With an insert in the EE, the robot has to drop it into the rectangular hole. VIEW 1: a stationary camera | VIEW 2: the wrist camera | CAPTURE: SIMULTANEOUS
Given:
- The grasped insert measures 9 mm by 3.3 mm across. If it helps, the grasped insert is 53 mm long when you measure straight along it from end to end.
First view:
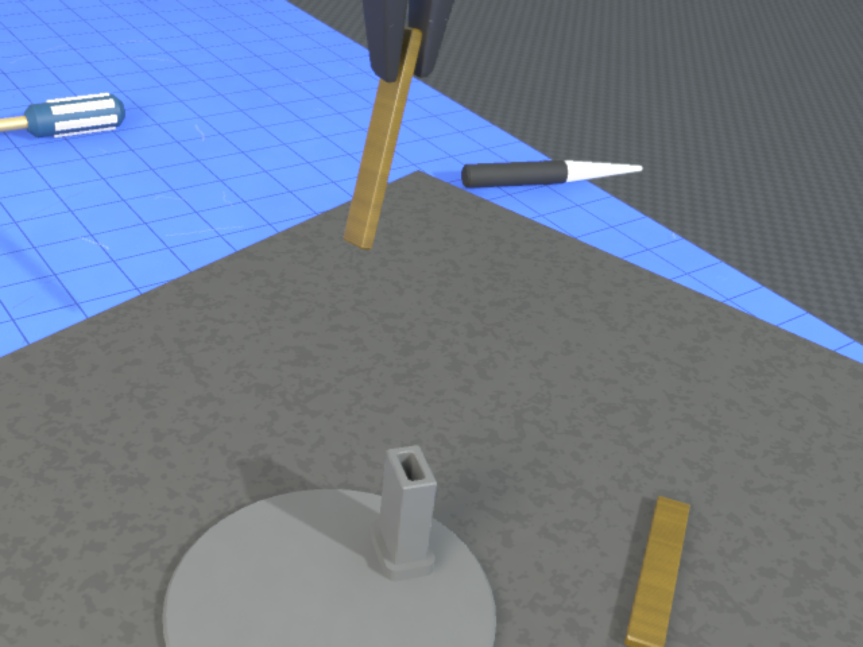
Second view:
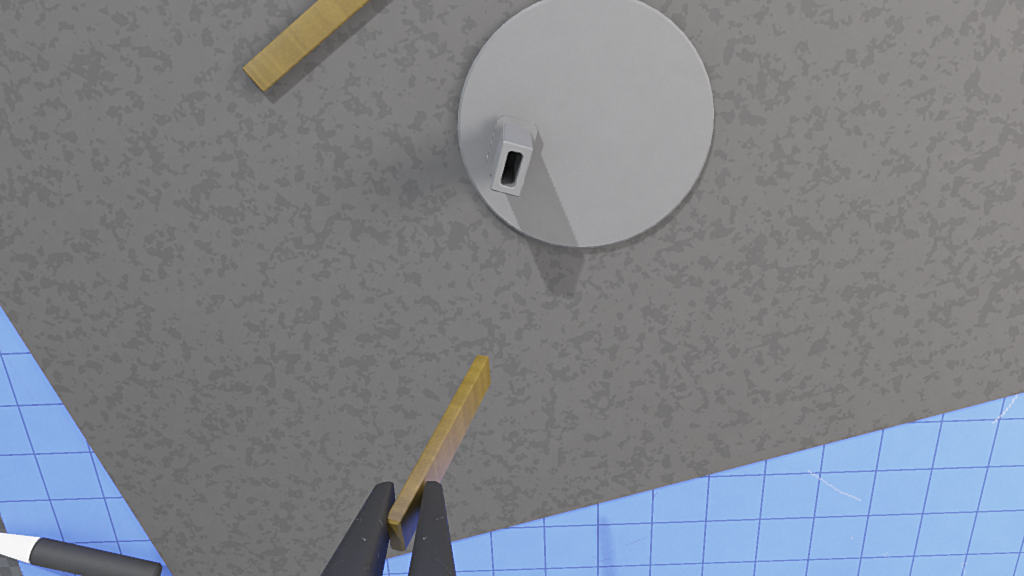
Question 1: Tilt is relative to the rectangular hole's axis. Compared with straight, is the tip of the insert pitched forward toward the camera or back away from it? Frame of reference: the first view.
The tip is pitched forward toward the camera.
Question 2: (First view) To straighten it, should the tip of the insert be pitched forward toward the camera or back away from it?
The tip should be pitched back away from the camera.
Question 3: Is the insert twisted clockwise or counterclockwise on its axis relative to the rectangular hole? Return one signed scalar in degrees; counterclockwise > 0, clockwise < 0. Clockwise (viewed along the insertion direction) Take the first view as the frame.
16
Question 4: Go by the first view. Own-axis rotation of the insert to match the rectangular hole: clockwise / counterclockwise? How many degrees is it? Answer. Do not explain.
Clockwise, 16°
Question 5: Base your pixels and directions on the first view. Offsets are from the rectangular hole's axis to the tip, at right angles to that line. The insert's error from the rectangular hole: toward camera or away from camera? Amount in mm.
Away from camera, 38 mm.
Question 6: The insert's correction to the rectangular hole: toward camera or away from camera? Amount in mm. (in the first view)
Toward camera, 38 mm.
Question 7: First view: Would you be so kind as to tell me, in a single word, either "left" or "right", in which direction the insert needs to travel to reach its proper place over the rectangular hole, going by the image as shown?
right
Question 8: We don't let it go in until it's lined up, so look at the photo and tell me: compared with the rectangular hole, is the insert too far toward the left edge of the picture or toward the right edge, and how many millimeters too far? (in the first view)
Toward the left edge, 18 mm
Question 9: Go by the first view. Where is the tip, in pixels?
[356, 245]
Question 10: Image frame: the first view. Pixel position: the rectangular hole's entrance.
[411, 465]
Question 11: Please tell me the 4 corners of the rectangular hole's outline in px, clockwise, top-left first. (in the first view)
[396, 453], [413, 450], [426, 478], [409, 480]
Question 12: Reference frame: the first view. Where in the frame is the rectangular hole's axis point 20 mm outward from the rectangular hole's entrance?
[418, 398]
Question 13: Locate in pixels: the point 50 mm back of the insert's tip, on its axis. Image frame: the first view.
[404, 40]
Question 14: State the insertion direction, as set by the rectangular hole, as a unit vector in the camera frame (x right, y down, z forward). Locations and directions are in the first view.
[-0.10, 0.83, 0.55]
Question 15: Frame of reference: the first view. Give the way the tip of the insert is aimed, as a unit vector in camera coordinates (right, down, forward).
[-0.24, 0.94, 0.23]
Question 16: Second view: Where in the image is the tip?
[484, 368]
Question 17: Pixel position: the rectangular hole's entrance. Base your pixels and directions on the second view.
[511, 169]
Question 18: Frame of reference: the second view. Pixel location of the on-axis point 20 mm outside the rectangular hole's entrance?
[511, 189]
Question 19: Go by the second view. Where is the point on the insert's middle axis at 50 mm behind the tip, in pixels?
[400, 524]
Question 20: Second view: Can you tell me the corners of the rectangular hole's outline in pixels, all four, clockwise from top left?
[508, 150], [523, 154], [514, 188], [499, 184]
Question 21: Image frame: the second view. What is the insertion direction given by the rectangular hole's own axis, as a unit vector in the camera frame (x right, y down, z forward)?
[0.00, -0.39, 0.92]
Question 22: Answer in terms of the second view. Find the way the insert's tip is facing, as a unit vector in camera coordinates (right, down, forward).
[0.30, -0.54, 0.79]
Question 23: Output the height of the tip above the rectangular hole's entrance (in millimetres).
36 mm
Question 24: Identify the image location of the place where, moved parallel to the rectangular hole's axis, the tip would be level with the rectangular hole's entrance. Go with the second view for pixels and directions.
[488, 307]
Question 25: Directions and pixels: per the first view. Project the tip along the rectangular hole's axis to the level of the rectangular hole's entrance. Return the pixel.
[349, 364]
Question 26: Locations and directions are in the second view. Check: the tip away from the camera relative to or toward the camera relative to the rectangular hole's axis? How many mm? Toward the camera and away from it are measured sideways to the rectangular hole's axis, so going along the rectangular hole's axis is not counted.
Away, 42 mm
